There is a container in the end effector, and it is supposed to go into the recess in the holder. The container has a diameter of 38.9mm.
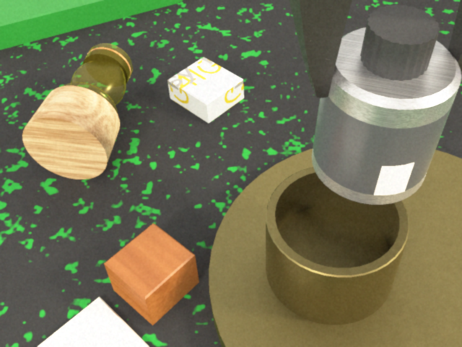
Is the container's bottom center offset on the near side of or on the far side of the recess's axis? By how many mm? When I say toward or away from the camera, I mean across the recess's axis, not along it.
17.0 mm to the far side
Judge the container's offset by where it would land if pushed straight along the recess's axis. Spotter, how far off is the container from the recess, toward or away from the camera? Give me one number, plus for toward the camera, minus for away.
-17.0 mm
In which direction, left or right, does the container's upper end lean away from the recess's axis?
Right
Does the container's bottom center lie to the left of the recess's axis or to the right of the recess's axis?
Right
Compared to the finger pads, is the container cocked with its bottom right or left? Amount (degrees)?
0°
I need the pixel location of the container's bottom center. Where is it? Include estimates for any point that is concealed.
(367, 164)
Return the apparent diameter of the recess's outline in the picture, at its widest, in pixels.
125
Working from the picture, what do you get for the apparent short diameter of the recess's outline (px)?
96
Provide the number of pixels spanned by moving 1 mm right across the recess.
3.0
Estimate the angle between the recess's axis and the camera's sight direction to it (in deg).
39
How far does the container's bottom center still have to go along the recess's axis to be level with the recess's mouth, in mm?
9.8 mm
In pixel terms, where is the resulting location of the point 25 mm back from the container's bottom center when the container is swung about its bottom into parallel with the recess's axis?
(377, 110)
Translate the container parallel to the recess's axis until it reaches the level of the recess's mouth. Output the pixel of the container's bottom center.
(363, 183)
